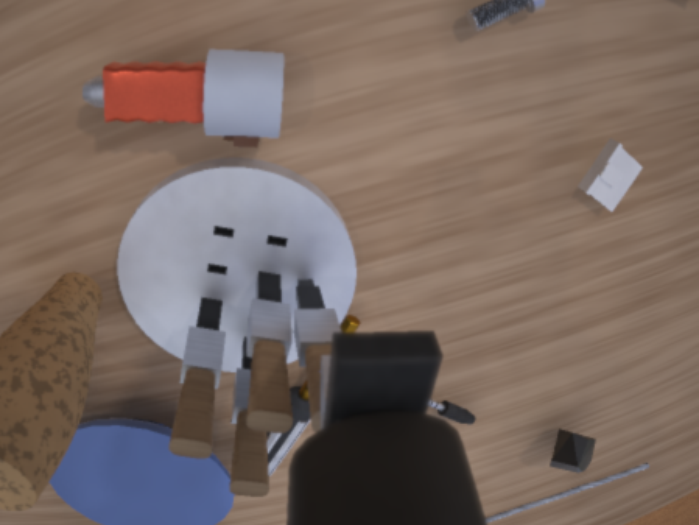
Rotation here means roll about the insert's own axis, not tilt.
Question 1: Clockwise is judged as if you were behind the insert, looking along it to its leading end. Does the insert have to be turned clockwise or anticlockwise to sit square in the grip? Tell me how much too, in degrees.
Anticlockwise, 1°
